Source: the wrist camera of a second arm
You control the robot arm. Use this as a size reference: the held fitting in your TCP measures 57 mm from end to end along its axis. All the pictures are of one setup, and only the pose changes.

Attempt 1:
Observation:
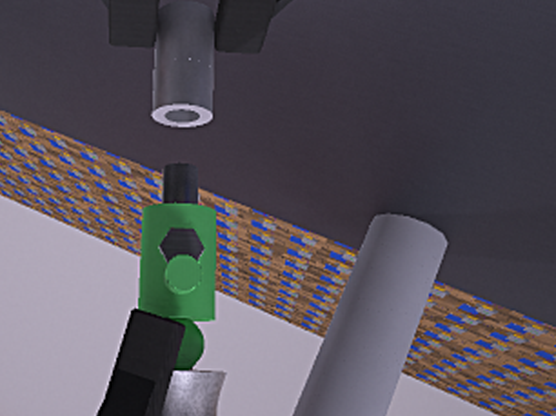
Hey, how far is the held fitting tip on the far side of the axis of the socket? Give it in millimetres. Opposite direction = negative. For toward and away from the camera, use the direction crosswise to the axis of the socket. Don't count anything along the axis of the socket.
0.0
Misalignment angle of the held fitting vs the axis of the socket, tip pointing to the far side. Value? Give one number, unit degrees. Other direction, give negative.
0
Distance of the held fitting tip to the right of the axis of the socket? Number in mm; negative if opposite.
0.0
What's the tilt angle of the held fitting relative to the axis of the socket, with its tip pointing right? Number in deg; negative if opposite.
0
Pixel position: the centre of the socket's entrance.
[182, 116]
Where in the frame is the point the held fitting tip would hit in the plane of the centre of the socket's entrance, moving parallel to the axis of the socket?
[182, 116]

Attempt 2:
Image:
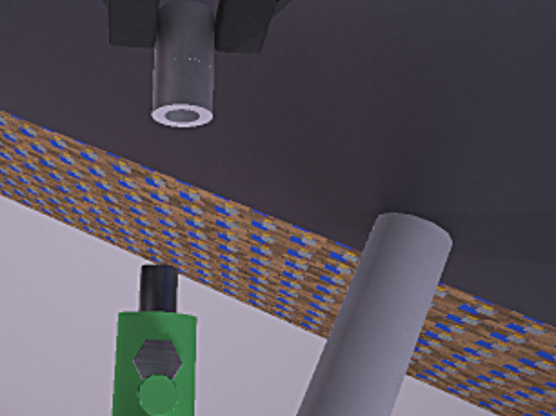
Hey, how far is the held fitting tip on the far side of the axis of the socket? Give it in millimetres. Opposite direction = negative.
-2.3
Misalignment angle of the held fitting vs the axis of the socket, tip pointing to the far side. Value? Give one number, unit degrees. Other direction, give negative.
2
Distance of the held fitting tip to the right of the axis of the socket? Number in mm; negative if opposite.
-3.6
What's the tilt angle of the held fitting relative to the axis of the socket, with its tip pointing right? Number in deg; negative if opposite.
0
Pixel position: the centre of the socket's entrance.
[182, 116]
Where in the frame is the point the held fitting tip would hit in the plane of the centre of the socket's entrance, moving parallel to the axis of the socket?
[165, 111]

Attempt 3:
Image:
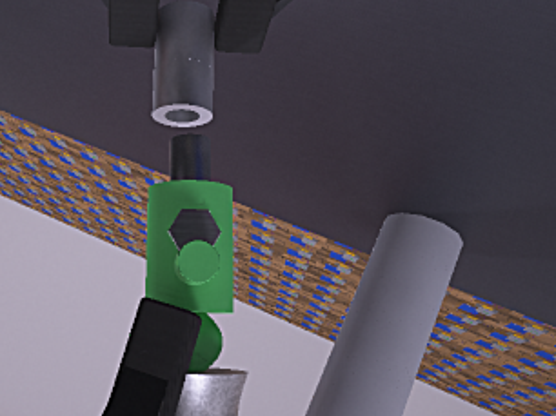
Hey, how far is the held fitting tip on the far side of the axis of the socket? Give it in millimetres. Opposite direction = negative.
-17.1
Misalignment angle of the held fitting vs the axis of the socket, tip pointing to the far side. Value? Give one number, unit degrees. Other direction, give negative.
-3
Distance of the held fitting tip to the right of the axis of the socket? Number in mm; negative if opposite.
1.8
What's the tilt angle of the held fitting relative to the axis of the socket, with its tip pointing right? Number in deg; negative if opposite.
-1
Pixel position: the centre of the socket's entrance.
[182, 116]
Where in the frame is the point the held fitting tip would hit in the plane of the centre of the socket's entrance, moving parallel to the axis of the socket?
[191, 82]
